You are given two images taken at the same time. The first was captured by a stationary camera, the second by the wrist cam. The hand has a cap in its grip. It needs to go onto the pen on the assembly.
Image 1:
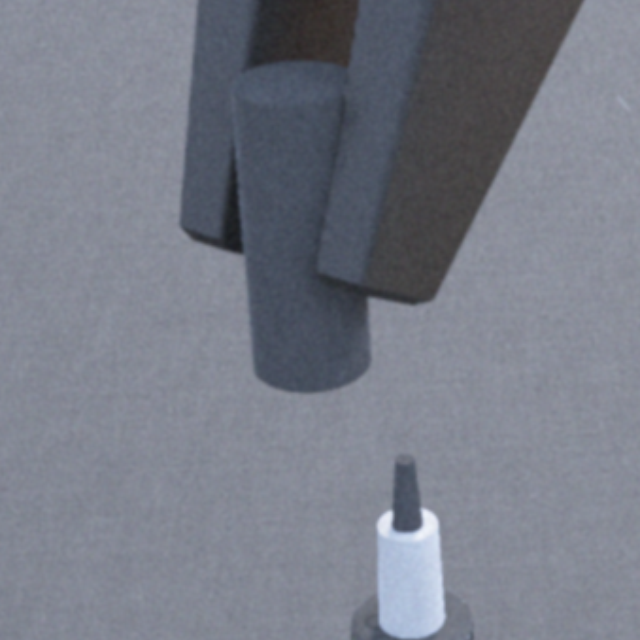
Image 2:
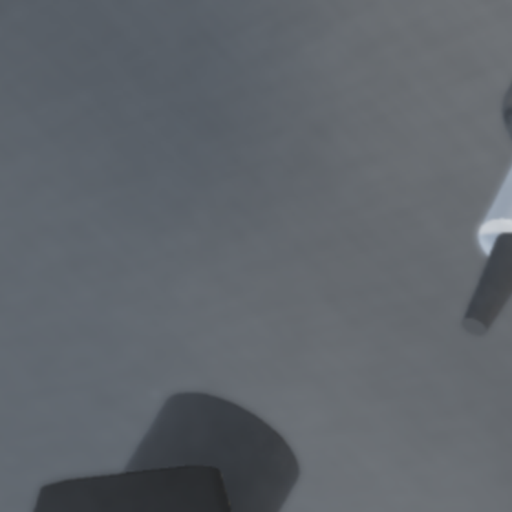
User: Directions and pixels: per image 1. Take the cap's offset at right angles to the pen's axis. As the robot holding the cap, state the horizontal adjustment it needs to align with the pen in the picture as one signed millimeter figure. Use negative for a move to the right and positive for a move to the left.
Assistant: -9.7 mm

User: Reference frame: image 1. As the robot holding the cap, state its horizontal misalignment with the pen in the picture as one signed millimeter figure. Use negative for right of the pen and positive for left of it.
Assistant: +9.7 mm

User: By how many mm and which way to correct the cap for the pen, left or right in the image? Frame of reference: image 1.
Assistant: 9.7 mm right

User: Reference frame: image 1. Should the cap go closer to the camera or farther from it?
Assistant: Farther

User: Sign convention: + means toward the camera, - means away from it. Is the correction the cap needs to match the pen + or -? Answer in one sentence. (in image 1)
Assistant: The correction is -.
